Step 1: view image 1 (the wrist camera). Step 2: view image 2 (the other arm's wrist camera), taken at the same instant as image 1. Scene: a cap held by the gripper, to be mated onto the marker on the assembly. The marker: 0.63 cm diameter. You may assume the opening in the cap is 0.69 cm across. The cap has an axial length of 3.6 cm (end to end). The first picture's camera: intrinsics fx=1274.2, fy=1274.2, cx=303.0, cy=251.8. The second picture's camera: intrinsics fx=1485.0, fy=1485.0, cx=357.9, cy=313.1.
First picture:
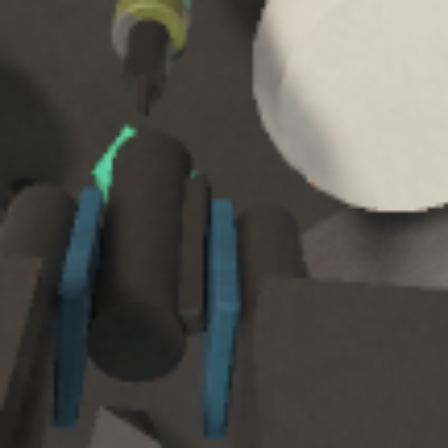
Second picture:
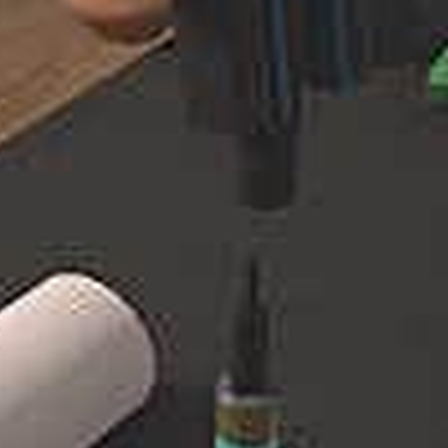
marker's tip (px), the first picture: (139, 119)
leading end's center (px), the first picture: (152, 165)
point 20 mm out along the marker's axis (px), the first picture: (130, 199)
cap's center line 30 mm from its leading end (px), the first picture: (139, 309)
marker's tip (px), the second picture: (252, 257)
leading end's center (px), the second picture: (265, 196)
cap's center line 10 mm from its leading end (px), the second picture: (267, 138)
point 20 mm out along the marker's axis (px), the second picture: (255, 145)
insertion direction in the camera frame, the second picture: [-0.06, 0.84, 0.54]
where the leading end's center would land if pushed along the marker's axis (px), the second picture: (263, 253)
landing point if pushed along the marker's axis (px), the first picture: (156, 124)
